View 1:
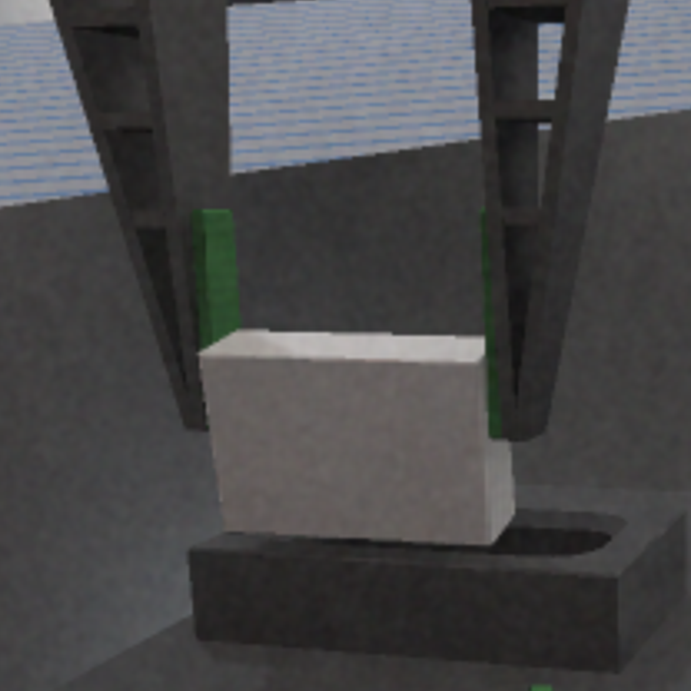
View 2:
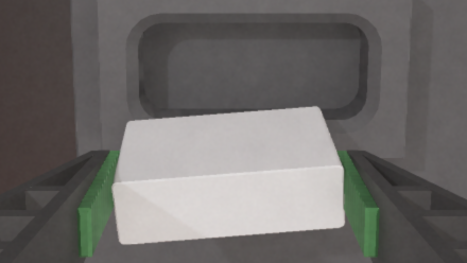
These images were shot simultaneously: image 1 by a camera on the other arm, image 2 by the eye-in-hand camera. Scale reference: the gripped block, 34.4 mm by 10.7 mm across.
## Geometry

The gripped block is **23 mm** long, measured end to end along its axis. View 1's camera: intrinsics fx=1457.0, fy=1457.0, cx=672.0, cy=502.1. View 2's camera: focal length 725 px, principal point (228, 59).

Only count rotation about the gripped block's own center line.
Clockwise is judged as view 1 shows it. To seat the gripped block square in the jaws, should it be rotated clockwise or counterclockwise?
Clockwise
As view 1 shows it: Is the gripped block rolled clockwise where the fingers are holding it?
No
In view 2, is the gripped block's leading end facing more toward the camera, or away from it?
Away
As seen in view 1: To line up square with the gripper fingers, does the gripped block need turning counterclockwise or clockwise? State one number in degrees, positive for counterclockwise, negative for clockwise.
-4
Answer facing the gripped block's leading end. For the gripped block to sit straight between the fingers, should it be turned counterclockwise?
Yes
